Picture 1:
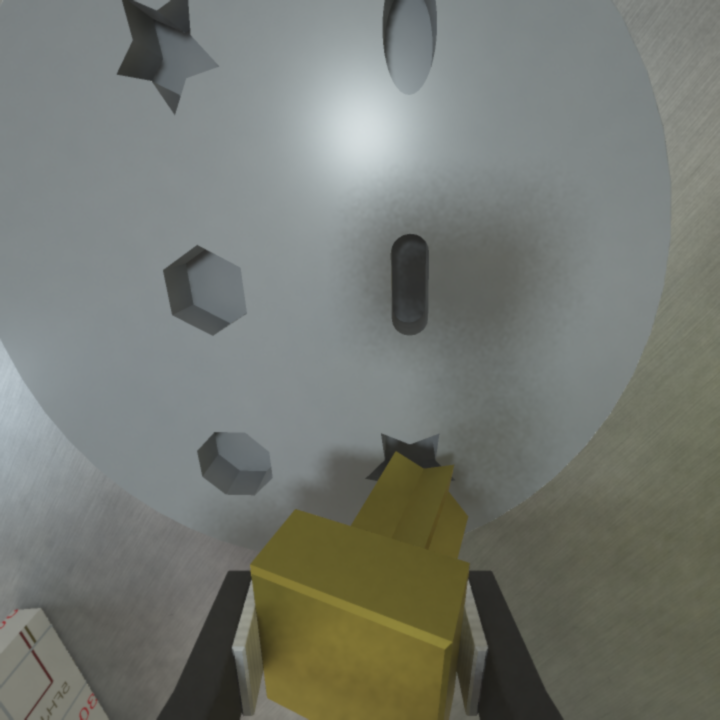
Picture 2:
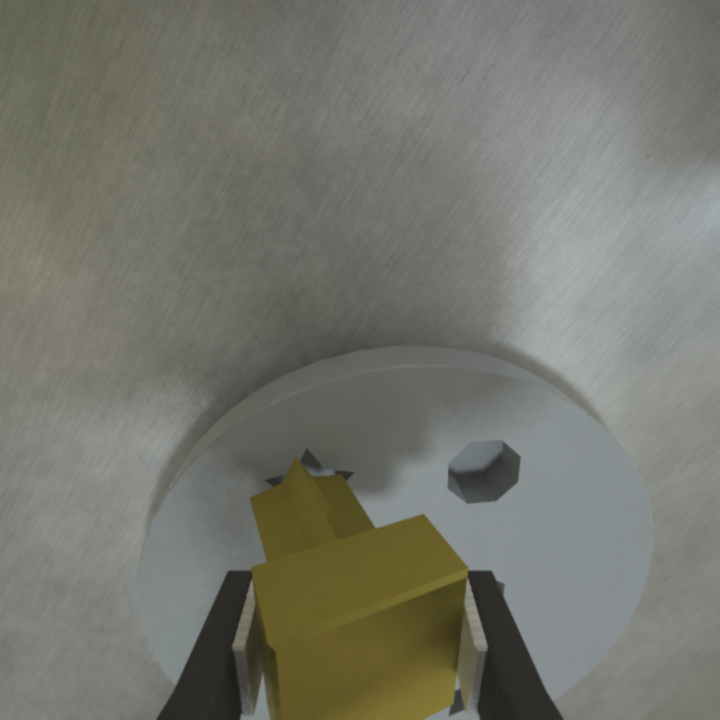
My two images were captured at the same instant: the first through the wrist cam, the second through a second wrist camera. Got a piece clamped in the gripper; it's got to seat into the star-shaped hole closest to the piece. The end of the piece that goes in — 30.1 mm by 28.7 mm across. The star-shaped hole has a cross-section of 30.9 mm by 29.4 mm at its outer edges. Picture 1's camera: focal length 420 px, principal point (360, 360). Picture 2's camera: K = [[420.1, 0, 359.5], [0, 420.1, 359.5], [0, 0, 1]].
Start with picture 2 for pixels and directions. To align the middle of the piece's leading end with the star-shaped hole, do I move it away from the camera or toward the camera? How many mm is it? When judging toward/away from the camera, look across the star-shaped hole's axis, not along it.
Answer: away, 3 mm
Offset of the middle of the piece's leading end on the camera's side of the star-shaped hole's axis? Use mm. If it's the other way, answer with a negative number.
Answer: 3
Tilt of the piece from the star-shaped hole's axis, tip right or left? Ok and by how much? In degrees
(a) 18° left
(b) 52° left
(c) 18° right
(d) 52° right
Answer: a
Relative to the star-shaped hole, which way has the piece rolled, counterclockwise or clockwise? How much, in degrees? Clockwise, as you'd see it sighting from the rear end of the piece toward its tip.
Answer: clockwise, 2°
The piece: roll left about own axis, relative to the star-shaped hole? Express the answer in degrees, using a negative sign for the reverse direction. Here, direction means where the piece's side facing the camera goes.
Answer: -2
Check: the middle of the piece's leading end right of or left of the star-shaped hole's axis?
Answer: left
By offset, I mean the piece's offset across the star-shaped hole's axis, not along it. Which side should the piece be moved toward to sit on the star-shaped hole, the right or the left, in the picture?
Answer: right
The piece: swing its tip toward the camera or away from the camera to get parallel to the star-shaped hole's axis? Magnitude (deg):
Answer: toward, 2°
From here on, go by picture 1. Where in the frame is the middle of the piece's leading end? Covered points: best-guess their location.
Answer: (423, 489)
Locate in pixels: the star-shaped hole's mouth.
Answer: (410, 467)
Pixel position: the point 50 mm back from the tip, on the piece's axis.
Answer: (364, 624)
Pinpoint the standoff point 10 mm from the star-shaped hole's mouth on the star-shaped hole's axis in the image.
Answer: (410, 485)
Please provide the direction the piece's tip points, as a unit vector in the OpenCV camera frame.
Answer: [0.39, -0.33, 0.86]
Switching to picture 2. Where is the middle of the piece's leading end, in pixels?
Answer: (297, 496)
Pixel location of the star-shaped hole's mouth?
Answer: (311, 488)
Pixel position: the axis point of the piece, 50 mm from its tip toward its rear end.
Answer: (355, 629)
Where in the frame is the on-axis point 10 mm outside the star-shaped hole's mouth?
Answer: (310, 507)
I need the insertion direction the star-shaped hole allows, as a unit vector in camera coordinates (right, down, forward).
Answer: [-0.09, -0.35, 0.93]
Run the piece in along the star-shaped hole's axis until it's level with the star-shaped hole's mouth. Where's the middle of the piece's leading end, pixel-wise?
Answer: (298, 481)
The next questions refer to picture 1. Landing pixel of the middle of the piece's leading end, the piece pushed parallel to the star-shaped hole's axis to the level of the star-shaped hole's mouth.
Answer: (422, 475)
